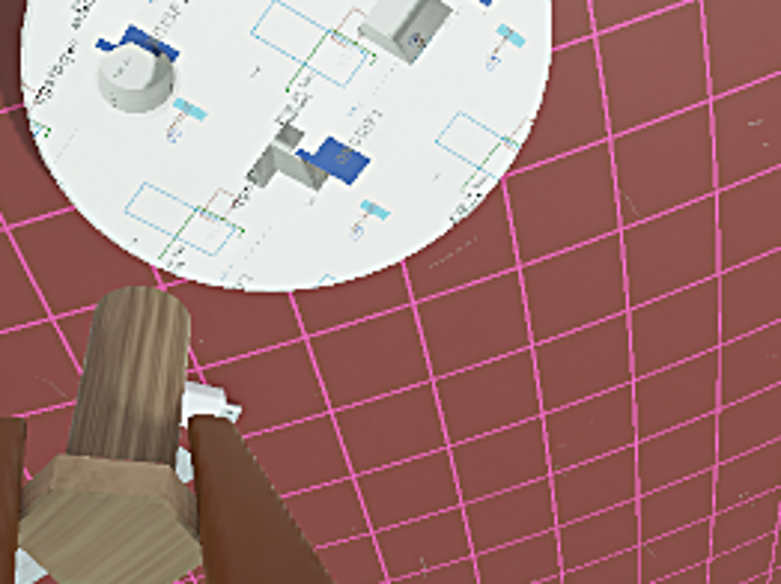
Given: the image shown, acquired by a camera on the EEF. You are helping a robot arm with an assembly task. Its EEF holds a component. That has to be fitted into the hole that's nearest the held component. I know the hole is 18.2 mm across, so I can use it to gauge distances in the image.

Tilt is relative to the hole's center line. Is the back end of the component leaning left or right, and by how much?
Left, 7°
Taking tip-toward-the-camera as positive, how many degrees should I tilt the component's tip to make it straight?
-7 degrees
